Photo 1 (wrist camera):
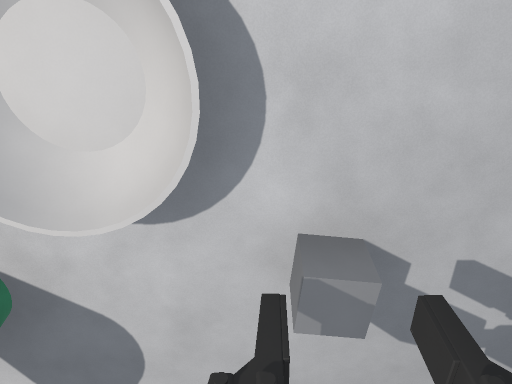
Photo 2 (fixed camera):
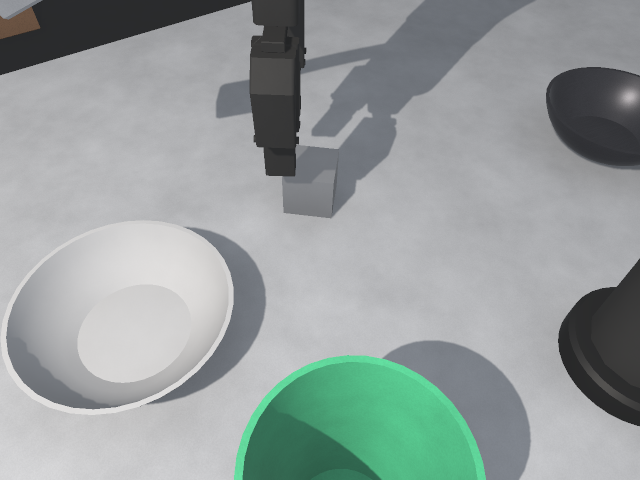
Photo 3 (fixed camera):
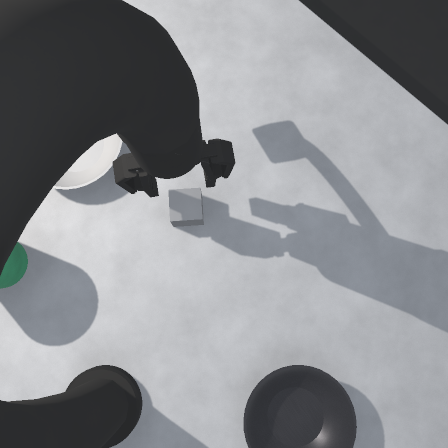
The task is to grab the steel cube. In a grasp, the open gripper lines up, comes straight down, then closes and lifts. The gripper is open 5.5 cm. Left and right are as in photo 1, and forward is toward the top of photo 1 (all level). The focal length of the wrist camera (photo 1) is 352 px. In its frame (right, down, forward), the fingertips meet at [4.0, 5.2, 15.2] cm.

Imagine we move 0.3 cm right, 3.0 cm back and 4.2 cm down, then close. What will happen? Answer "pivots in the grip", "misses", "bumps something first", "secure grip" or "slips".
secure grip

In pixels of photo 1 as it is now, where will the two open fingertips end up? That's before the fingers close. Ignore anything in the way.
[285, 296] and [381, 296]

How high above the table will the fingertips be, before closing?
1.8 cm

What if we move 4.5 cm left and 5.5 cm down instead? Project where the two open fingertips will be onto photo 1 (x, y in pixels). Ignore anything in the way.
[203, 238] and [299, 238]

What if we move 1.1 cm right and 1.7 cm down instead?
[307, 285] and [424, 286]

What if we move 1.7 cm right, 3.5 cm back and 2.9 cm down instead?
[312, 320] and [413, 321]

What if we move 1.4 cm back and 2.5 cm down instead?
[281, 294] and [389, 295]

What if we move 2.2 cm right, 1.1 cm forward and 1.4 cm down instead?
[333, 272] and [457, 272]
